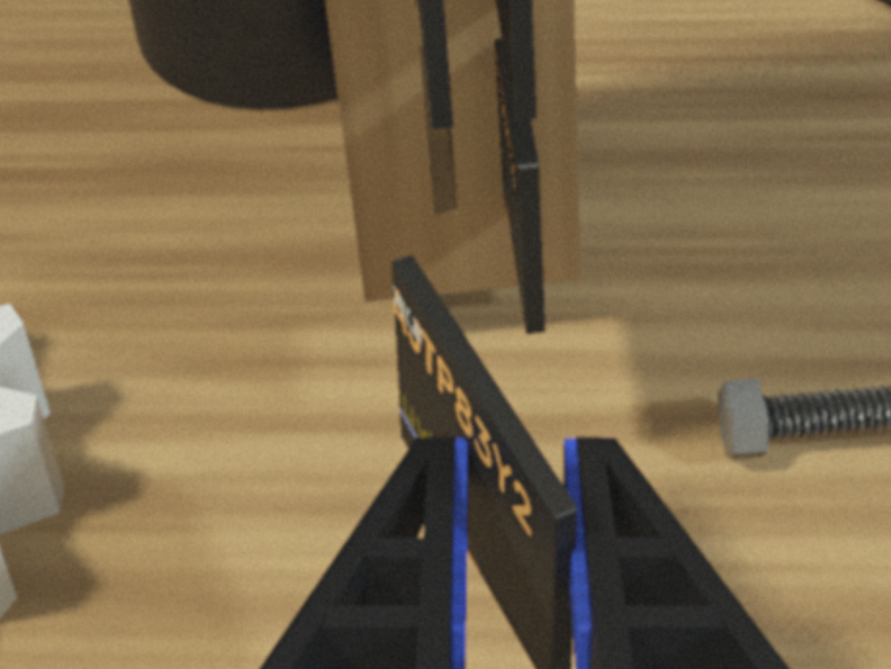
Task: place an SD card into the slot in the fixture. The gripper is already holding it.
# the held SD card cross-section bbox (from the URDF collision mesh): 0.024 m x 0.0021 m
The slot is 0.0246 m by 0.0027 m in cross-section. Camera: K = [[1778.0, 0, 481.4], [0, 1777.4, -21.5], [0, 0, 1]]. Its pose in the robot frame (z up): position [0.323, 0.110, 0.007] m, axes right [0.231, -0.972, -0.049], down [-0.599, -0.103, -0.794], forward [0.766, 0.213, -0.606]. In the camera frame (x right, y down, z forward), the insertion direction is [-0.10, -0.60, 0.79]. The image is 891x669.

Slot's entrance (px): [439, 132]
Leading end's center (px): [405, 347]
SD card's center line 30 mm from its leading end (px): [552, 588]
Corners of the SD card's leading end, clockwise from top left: [390, 260], [411, 252], [419, 427], [400, 435]
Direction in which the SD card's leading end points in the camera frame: [-0.44, -0.51, 0.74]
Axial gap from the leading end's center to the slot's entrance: 28.4 mm
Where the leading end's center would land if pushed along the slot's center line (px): [389, 146]
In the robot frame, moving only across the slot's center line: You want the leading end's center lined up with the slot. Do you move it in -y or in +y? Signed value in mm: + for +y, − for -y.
-5.2
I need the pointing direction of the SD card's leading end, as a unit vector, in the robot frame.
[0.77, 0.64, -0.02]
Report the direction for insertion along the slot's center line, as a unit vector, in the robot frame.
[0.95, 0.32, 0.00]
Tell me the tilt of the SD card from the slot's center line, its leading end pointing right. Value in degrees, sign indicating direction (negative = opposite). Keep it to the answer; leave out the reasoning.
-21
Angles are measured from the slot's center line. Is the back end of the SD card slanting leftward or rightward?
It slants rightward.
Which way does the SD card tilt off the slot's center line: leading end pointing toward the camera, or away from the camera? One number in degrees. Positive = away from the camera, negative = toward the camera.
+1
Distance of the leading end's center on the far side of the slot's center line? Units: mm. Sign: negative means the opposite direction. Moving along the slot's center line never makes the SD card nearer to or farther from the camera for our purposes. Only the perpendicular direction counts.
+1.3
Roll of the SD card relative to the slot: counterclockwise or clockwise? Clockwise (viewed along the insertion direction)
Clockwise
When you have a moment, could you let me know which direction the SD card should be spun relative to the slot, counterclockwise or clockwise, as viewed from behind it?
Counterclockwise
